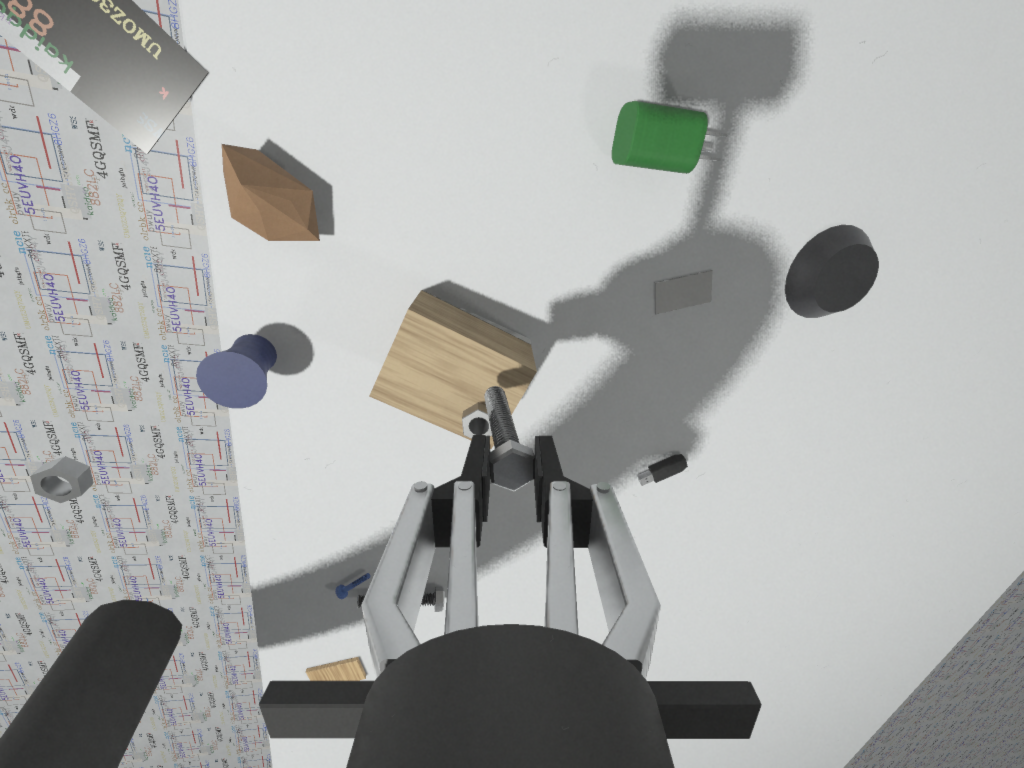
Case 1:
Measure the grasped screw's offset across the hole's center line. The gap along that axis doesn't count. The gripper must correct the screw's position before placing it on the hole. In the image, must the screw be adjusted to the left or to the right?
To the left
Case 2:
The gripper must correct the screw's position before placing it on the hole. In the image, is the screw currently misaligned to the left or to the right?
To the right
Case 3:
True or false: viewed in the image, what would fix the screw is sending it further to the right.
False
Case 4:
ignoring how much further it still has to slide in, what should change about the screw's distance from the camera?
make it farther
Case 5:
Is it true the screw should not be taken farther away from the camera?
No
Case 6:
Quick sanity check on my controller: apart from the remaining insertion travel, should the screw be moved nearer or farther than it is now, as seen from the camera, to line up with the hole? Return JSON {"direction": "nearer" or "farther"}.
{"direction": "farther"}
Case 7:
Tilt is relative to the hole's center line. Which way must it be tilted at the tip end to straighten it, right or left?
right
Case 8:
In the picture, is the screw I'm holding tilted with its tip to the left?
Yes
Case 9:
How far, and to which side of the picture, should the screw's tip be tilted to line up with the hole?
6° to the right
